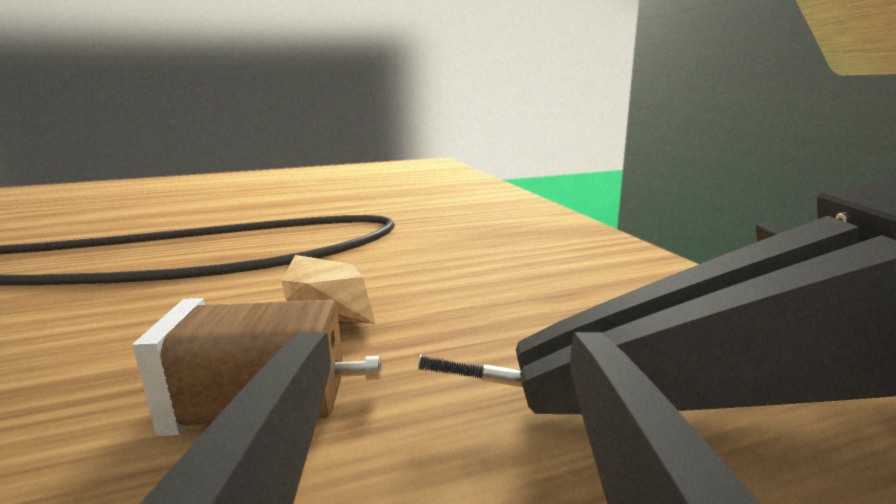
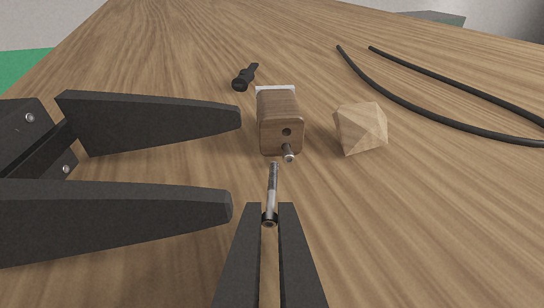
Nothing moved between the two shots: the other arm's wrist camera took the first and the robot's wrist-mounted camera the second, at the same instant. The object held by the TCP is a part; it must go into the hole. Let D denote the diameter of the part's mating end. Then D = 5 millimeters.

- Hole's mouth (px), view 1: (332, 339)
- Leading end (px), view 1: (419, 362)
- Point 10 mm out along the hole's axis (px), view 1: (363, 338)
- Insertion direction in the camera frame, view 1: [-1.00, 0.04, -0.04]
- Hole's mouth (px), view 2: (286, 132)
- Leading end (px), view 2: (274, 164)
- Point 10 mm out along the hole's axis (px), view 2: (288, 140)
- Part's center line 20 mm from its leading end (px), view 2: (271, 192)
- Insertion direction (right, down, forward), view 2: [-0.08, -0.59, 0.80]
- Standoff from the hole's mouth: 28 mm
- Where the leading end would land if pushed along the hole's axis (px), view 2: (270, 137)
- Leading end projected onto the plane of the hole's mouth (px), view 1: (327, 366)

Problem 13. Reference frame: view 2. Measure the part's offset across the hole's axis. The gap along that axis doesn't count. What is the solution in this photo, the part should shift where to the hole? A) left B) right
B

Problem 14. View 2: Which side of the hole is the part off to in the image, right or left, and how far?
Left, 11 mm

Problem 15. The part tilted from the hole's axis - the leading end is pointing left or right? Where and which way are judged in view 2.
Right

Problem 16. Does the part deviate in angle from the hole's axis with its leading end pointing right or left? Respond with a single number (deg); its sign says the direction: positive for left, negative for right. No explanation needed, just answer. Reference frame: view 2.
-10

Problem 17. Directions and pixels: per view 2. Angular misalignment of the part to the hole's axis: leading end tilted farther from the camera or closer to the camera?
Closer

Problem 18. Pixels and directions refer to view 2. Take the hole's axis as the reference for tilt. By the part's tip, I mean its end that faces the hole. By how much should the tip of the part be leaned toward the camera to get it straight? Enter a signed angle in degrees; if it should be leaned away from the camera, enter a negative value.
-6°

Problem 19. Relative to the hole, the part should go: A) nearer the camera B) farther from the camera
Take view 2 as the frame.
A

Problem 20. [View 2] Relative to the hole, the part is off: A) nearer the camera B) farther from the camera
B

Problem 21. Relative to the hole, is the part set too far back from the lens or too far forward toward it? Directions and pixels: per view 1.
Too far forward toward the lens, 8 mm.

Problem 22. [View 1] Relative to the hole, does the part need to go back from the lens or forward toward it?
Back from the lens, 8 mm.
